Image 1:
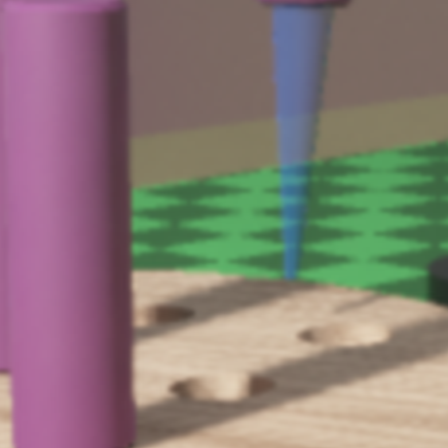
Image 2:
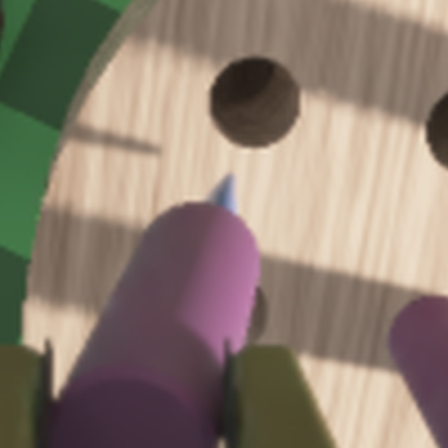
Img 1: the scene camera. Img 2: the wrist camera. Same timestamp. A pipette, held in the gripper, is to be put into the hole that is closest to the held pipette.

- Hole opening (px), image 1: (345, 334)
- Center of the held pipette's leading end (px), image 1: (291, 279)
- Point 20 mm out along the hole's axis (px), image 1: (344, 207)
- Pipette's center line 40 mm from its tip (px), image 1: (302, 26)
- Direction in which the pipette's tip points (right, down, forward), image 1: [-0.03, 1.00, -0.06]
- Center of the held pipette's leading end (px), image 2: (229, 178)
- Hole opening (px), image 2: (254, 103)
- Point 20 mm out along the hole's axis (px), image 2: (266, 127)
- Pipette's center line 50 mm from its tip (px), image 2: (193, 274)
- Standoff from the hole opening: 0.72 cm
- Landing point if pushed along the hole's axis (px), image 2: (226, 168)
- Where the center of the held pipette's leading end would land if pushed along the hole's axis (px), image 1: (292, 324)
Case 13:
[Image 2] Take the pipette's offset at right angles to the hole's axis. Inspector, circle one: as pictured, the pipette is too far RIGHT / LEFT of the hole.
Left
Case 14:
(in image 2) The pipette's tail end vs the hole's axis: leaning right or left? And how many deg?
Left, 9.2°
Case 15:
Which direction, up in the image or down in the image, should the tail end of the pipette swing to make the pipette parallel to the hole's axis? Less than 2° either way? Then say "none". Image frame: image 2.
none
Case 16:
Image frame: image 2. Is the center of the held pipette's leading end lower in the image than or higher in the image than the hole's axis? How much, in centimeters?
Lower, 1.09 cm
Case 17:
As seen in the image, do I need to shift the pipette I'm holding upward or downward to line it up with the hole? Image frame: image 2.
upward
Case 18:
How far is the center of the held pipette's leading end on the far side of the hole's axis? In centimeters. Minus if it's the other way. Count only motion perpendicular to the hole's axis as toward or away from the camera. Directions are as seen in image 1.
0.83
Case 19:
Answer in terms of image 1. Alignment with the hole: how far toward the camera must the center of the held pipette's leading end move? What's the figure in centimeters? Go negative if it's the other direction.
0.83
